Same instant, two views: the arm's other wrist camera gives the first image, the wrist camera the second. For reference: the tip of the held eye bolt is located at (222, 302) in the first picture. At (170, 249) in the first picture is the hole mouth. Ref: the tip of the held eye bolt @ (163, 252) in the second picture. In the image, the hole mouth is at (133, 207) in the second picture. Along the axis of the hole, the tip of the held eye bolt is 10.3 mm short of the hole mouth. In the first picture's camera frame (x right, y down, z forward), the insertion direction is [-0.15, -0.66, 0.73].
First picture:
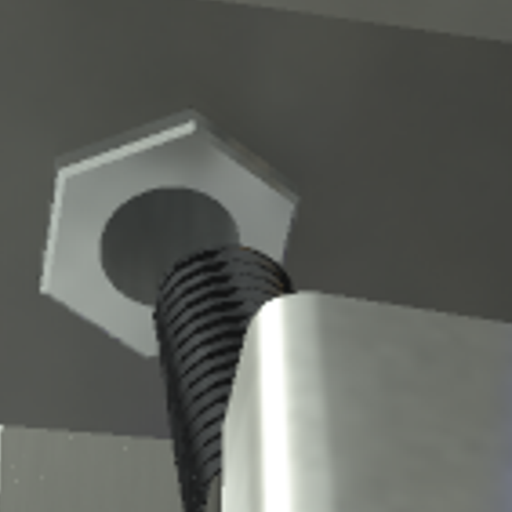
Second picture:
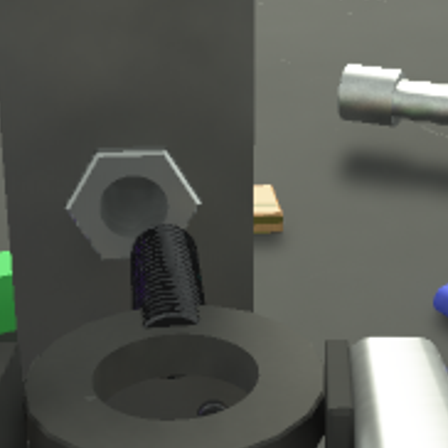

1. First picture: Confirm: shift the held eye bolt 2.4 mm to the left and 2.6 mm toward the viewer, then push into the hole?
Not yet. That move goes the wrong way. Shift the held eye bolt 2.4 mm to the left and 2.6 mm away from the viewer. Then push it straight in.
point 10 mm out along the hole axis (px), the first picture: (187, 344)
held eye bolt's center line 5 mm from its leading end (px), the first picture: (233, 354)
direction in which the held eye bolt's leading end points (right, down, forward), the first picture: [-0.15, -0.66, 0.73]
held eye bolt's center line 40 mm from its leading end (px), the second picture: (181, 443)
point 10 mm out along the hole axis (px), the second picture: (135, 241)
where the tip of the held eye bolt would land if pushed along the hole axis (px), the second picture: (160, 216)
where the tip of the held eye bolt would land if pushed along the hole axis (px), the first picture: (203, 204)
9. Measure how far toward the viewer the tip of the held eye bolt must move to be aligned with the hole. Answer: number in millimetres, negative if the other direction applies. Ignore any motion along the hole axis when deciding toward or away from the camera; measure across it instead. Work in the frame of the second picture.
1.5
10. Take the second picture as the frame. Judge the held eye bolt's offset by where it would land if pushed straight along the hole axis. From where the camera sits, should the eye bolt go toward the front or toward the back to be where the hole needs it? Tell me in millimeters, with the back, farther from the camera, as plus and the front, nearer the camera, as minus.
-1.5 mm
